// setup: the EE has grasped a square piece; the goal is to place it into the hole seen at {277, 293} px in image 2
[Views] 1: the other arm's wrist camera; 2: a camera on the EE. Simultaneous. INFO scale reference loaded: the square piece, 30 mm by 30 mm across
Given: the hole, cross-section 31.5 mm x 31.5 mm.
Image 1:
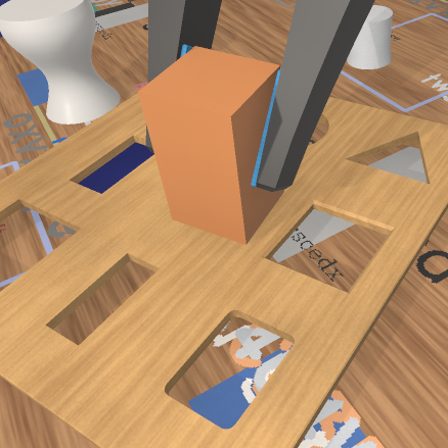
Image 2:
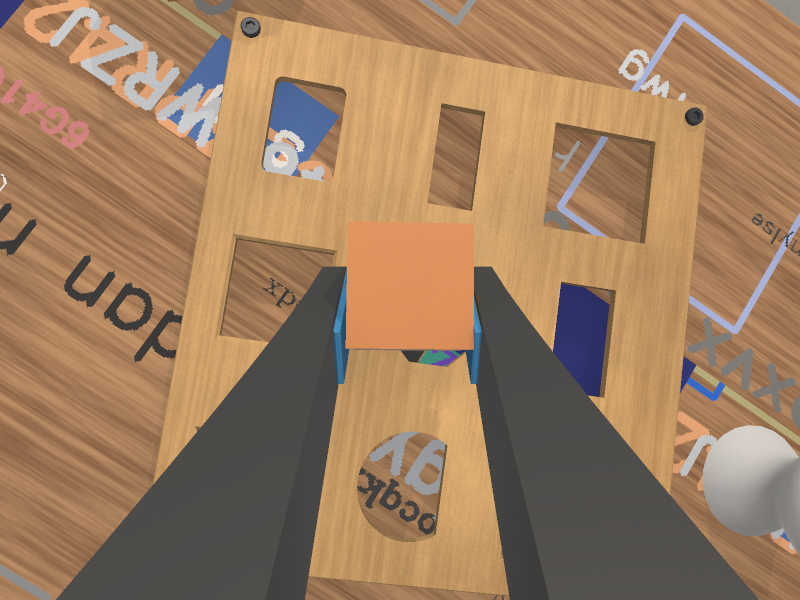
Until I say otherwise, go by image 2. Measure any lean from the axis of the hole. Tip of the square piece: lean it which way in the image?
Left

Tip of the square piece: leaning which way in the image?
Right

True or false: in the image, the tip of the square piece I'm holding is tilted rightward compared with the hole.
True

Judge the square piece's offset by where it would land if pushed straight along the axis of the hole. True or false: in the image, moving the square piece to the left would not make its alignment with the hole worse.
True

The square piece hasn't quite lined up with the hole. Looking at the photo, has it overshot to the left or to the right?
It has overshot to the right.

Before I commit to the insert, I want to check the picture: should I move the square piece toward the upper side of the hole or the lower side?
Move it toward the upper side in the picture.

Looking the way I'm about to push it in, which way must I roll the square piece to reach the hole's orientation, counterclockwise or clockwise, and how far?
Clockwise, 8°.

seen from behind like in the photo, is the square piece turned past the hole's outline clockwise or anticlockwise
anticlockwise

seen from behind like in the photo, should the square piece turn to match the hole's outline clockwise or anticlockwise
clockwise
